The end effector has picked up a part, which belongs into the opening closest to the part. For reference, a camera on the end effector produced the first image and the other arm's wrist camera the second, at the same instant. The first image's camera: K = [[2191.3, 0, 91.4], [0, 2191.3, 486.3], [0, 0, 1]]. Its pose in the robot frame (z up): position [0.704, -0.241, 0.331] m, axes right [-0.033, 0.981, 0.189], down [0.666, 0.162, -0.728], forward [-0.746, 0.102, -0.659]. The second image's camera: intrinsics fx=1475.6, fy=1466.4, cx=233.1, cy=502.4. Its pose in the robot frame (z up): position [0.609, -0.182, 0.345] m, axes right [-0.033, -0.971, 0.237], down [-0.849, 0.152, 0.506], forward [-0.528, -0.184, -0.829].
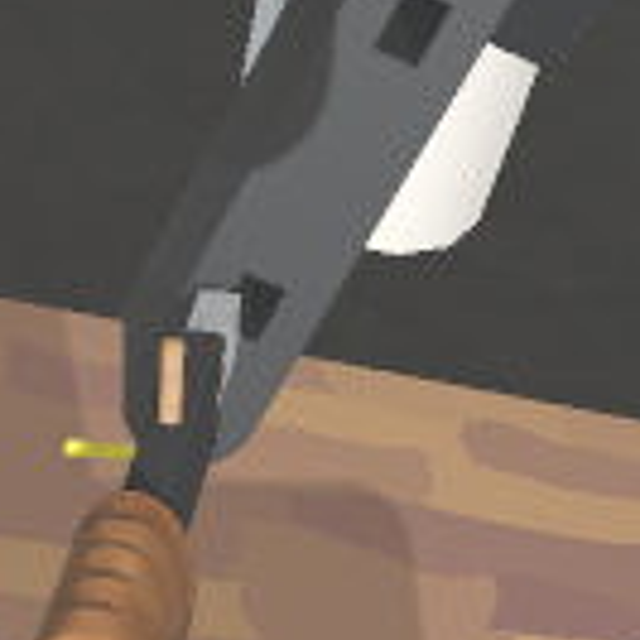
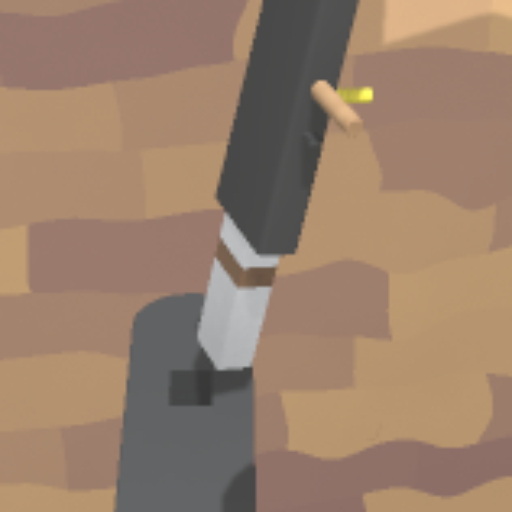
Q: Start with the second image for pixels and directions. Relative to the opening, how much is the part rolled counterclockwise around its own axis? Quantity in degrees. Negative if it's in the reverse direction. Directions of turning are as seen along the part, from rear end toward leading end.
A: 24
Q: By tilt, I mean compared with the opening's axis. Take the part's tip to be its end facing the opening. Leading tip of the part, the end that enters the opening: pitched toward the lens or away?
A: Away
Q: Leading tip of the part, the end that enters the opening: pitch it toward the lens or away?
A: Toward the lens
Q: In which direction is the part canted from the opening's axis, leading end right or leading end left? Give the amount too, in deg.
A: Left, 12 deg
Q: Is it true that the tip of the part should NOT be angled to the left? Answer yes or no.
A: yes
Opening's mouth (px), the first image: (250, 308)
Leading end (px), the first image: (218, 318)
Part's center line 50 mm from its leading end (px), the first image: (129, 589)
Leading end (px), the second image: (223, 353)
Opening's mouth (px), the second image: (190, 387)
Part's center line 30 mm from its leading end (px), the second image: (289, 84)
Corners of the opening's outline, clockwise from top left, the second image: (170, 370), (212, 370), (211, 405), (168, 405)
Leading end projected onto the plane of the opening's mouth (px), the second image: (223, 386)
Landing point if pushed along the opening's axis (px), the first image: (217, 296)
